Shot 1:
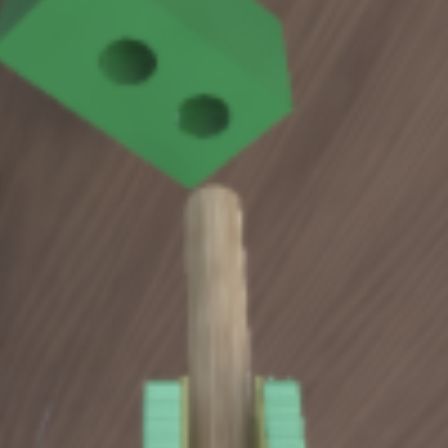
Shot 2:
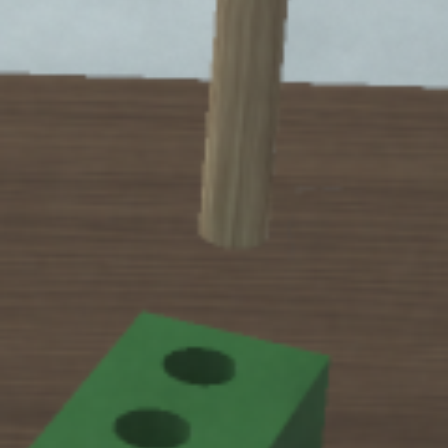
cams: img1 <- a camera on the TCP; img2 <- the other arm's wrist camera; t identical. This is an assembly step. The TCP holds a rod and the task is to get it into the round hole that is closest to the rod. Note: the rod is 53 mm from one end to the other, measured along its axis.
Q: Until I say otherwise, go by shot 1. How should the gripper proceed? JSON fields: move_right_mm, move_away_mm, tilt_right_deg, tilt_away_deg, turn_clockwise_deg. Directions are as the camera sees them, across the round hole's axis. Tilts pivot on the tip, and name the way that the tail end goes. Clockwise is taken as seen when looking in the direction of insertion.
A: {"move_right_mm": -1.3, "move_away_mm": -4.1, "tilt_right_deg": 0, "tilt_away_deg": 0, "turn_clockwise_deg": 0}
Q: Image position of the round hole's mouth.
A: (203, 116)
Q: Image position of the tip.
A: (213, 205)
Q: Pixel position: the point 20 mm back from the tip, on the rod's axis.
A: (216, 300)
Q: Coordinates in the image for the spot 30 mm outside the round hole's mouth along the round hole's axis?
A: (206, 243)
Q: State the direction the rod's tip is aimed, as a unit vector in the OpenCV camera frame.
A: [0.00, -0.62, 0.79]
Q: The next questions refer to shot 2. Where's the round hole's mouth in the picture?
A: (200, 366)
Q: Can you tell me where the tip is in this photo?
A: (233, 232)
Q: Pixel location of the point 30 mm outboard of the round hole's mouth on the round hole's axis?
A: (215, 152)
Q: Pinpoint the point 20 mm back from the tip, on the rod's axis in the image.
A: (245, 87)
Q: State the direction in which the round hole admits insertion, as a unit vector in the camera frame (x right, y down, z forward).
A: [-0.04, 0.93, 0.36]
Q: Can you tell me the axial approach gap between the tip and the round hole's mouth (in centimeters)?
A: 1.8
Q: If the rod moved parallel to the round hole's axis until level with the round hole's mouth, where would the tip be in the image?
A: (224, 356)
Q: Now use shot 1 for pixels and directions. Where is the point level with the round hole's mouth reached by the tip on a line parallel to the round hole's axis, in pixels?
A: (211, 134)
